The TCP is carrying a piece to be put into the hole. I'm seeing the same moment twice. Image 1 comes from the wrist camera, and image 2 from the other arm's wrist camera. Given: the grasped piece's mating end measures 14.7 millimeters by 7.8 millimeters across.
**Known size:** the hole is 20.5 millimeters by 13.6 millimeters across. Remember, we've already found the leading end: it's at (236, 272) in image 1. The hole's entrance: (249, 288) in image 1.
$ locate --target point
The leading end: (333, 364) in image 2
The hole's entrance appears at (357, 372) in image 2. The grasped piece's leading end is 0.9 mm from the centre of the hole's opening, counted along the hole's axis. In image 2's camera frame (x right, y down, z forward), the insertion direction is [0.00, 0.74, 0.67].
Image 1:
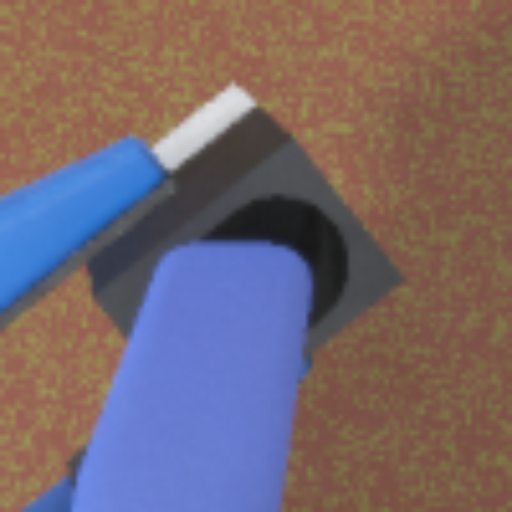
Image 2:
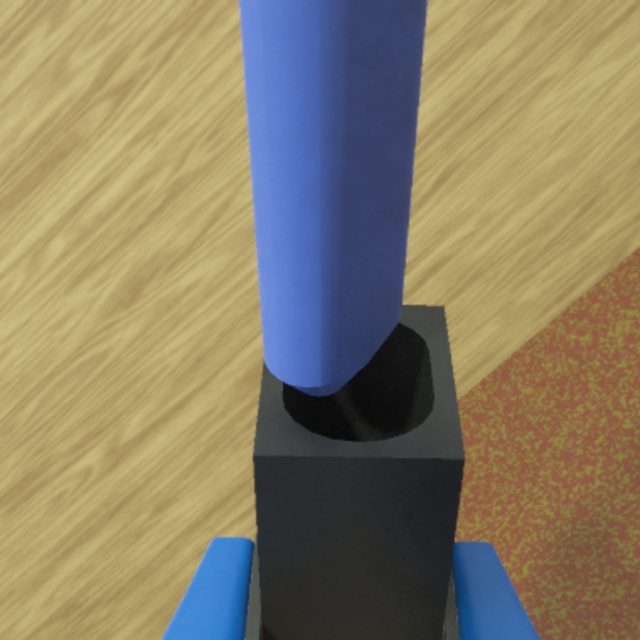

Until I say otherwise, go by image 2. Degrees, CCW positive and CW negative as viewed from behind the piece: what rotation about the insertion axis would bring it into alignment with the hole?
37.4°
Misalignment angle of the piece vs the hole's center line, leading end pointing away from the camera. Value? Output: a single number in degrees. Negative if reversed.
+11.9
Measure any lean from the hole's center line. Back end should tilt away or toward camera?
away
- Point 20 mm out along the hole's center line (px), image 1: (272, 327)
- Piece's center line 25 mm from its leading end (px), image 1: (214, 356)
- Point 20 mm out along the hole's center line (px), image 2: (365, 160)
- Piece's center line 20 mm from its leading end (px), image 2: (335, 175)
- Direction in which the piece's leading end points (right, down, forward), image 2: [0.00, 0.59, 0.81]
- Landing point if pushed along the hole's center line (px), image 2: (333, 372)
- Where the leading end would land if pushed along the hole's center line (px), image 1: (235, 270)
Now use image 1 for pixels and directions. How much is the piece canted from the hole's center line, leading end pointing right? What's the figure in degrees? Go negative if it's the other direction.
+9.5
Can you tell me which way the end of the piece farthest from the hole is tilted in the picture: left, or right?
Left
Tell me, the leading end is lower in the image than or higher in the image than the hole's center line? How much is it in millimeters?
1.8 mm higher
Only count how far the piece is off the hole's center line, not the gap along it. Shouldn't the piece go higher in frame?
No
